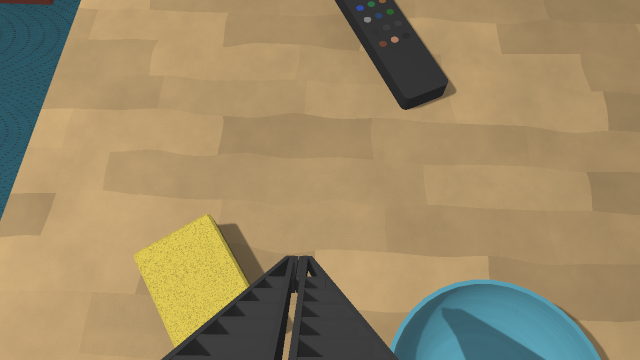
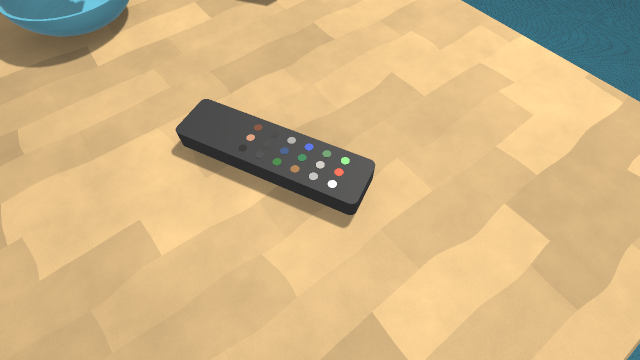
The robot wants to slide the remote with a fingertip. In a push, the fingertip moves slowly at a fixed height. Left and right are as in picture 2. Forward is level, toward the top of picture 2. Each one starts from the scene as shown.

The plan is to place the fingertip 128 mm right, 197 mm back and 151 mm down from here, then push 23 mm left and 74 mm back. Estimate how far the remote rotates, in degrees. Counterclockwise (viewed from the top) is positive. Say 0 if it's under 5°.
29

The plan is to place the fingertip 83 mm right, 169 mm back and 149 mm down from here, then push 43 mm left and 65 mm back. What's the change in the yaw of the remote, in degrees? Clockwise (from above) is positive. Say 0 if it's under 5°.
-26

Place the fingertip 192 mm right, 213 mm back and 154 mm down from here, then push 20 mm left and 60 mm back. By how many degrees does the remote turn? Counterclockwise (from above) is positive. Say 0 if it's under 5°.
-17

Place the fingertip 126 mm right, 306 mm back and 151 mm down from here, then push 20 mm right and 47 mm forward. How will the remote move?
It slides, and turns counterclockwise by about 20° (seen from above).

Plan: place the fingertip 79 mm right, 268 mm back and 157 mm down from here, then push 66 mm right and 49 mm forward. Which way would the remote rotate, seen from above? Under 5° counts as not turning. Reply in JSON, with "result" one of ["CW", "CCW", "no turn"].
{"result": "CW"}

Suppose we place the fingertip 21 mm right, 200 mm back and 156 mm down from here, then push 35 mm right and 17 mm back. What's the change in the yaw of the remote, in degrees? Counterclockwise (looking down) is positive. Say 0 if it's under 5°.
0

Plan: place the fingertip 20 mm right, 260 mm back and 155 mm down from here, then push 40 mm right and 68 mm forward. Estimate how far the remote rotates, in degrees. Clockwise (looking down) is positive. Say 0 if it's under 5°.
26

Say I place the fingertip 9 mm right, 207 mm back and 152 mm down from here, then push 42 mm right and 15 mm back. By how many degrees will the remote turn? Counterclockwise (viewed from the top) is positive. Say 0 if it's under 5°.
0

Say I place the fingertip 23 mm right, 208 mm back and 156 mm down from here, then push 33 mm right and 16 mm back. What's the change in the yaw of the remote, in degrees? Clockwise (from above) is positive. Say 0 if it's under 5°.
0

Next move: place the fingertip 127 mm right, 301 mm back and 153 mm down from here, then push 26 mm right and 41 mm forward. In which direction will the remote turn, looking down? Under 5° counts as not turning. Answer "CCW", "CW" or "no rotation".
CCW
